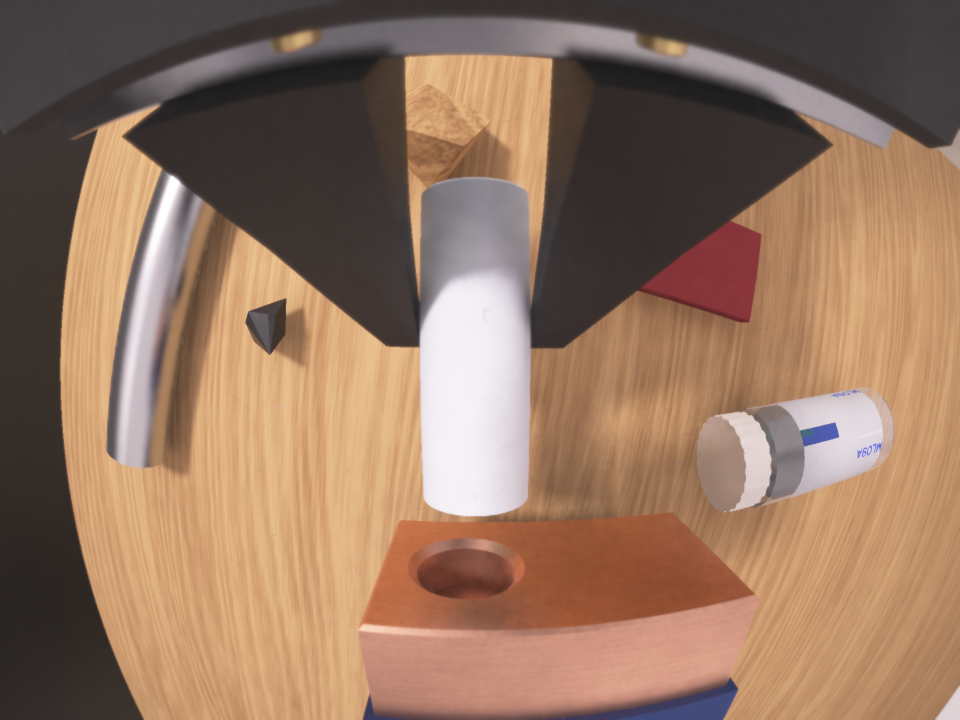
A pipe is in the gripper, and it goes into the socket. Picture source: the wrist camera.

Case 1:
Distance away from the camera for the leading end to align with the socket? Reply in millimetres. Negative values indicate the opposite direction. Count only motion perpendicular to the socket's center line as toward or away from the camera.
0
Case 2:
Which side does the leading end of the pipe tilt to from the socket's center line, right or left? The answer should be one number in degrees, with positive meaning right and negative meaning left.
1
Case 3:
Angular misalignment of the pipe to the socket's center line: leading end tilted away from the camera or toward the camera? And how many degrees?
Toward, 1°
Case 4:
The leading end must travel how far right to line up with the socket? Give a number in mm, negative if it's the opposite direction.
-2
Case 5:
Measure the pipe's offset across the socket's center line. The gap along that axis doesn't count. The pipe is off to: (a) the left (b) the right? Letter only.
b
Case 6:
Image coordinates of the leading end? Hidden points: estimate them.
(475, 494)
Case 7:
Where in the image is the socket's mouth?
(466, 565)
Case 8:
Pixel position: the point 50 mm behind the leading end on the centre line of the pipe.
(475, 253)
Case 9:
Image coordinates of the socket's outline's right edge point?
(515, 564)
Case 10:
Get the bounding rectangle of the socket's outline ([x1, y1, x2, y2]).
[416, 542, 515, 593]
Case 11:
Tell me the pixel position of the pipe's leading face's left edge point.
(424, 494)
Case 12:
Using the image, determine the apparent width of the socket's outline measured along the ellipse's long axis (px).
99 px
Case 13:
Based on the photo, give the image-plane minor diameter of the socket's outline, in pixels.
51 px
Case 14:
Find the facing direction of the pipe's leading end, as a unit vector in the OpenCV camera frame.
[0.00, 1.00, 0.07]
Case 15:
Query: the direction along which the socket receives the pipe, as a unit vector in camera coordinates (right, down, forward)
[-0.01, 1.00, 0.08]
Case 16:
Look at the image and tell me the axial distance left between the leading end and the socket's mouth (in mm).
18 mm
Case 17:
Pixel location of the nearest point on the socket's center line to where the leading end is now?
(466, 495)
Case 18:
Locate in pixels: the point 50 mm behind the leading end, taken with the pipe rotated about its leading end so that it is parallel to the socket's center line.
(478, 253)
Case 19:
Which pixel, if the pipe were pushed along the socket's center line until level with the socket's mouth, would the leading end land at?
(475, 564)
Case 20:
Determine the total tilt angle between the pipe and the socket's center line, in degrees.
1°
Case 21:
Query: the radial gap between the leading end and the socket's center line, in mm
2 mm
